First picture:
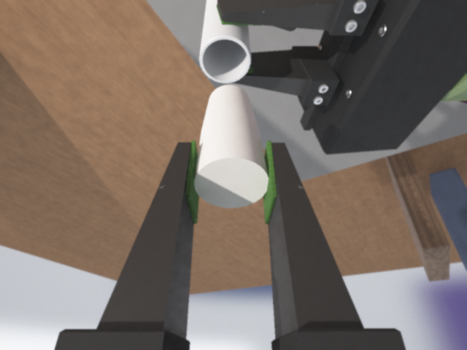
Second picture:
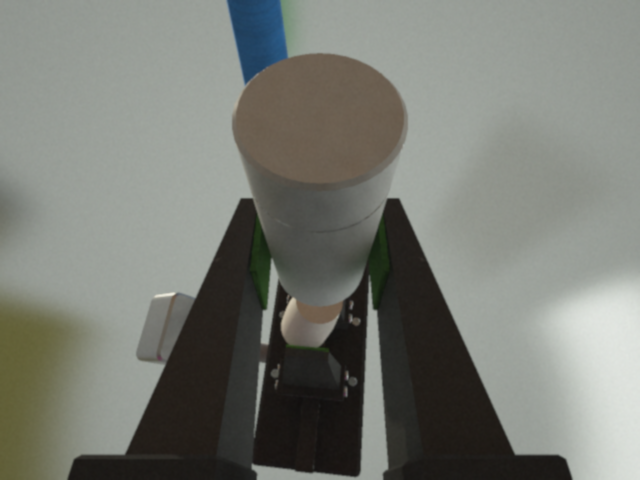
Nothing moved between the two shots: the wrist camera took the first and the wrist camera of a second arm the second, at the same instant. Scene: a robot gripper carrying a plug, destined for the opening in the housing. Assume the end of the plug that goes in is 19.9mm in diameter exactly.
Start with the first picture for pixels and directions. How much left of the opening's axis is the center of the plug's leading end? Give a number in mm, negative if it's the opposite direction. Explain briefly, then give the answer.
Tip at (229, 103), opening at (225, 61)
Gap along the axis ≈ 29.4 mm
Pushed straight in, it lands at (229, 61)
Its miss has a component of 4.5 px right
Scale that way ≈ 2.19 px/mm
Offset = 4.5 / 2.19 = 2.1 mm
So: -2.1

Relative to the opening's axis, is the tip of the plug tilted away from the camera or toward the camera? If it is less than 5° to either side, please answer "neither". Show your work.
If it were straight, the plug would be seen about 40° from end-on
It's seen about 31° from end-on
Its tail end leans 40 - 31 = 9° toward the camera, so its tip points away from the camera
So: Away
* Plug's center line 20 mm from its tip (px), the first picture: (230, 135)
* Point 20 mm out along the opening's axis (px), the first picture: (224, 89)
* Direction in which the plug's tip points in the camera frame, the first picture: [-0.03, -0.72, 0.70]
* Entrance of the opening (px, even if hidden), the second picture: (320, 264)
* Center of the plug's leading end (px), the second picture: (319, 300)
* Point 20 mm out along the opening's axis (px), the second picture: (320, 286)
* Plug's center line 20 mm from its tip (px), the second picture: (311, 314)
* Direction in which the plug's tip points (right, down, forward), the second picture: [0.15, -0.41, -0.90]
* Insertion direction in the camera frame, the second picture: [0.00, -0.41, -0.91]
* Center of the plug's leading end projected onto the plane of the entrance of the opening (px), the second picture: (319, 271)
